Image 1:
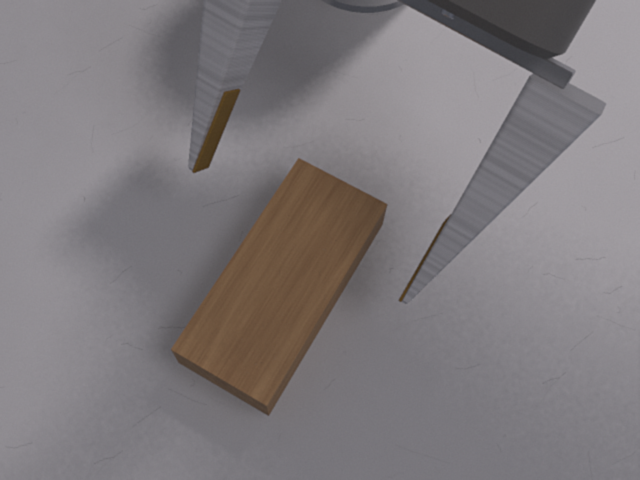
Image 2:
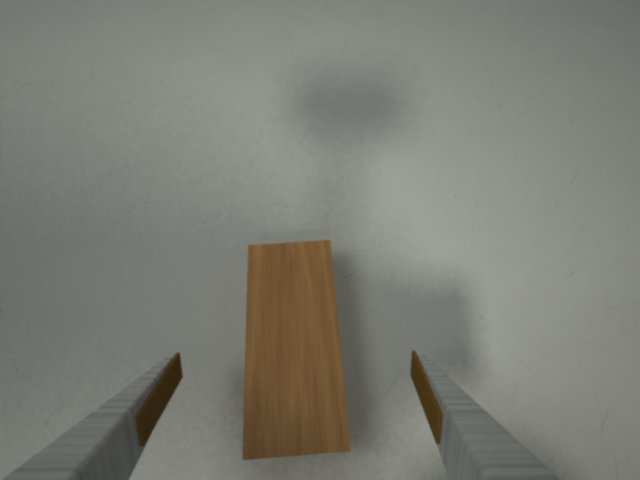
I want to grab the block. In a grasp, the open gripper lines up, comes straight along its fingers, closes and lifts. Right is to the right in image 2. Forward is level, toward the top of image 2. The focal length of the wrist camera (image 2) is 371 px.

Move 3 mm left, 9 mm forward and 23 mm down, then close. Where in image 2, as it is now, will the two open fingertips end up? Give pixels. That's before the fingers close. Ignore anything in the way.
[194, 353] and [392, 351]

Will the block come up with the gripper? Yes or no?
Yes

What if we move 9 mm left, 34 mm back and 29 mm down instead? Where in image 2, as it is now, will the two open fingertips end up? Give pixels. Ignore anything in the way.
[170, 456] and [386, 454]

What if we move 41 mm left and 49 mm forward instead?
[115, 259] and [313, 257]

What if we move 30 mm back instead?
[167, 448] and [420, 445]

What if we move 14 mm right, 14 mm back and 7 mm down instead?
[215, 401] and [446, 399]
